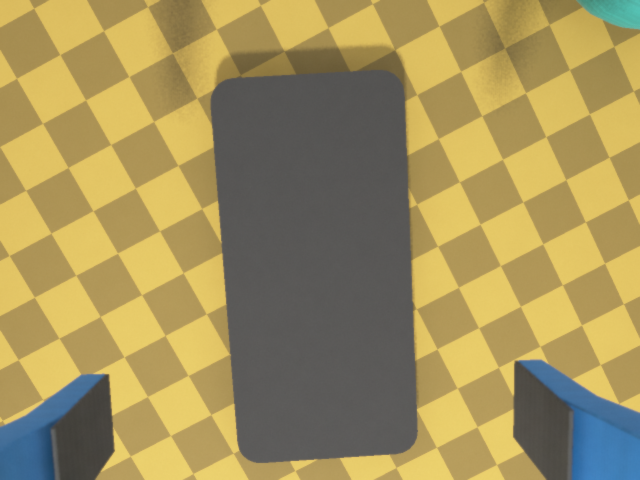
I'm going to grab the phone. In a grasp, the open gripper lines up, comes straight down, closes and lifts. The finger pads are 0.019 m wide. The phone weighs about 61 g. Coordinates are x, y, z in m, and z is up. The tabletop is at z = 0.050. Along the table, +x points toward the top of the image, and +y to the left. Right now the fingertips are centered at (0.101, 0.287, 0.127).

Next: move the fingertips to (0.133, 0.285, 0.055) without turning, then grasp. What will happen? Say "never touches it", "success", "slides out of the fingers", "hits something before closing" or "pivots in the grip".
success

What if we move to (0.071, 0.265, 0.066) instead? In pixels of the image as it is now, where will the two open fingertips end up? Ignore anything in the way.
(239, 419) and (507, 410)

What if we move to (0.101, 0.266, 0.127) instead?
(199, 411) and (598, 398)
